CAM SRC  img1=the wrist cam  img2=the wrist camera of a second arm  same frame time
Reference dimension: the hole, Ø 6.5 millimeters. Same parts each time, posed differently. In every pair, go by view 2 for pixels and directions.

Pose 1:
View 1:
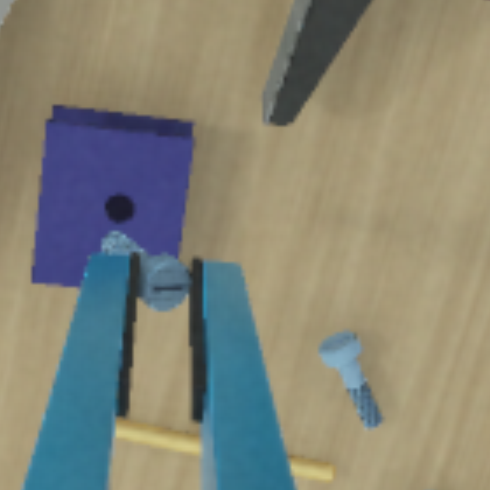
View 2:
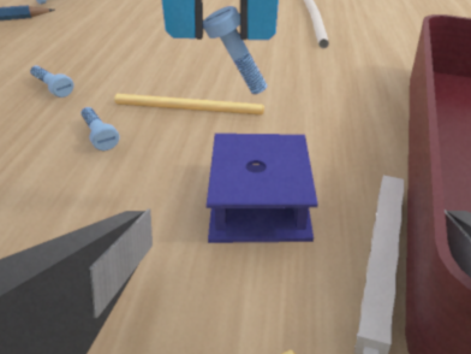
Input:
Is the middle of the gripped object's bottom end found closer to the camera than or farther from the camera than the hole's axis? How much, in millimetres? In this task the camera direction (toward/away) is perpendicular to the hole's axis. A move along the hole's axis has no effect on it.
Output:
2 mm closer

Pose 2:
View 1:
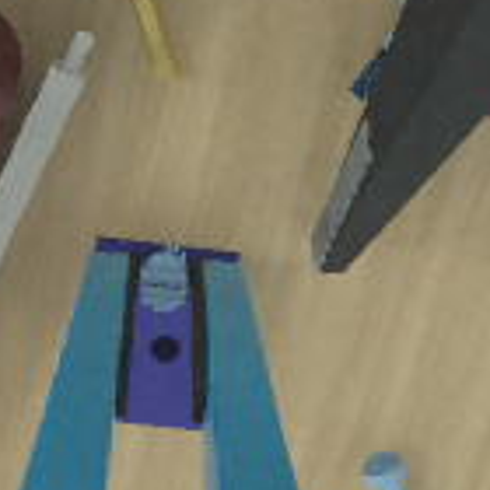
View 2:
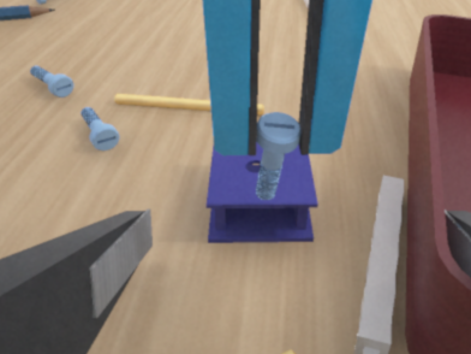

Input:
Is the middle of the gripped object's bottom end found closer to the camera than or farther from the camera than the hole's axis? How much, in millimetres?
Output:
27 mm closer

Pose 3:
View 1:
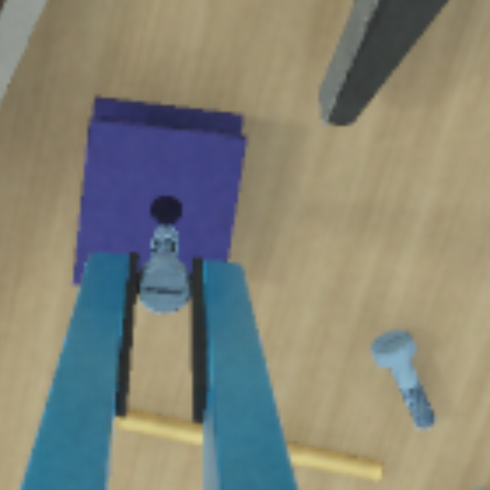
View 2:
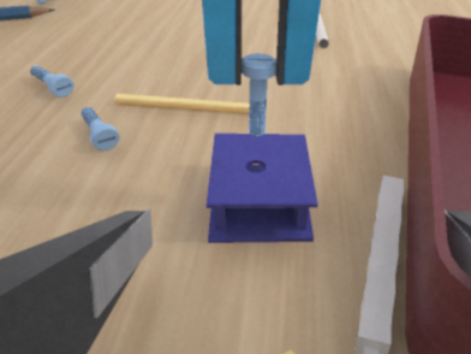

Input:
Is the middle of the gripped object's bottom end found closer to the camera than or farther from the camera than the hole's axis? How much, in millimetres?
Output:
0 mm
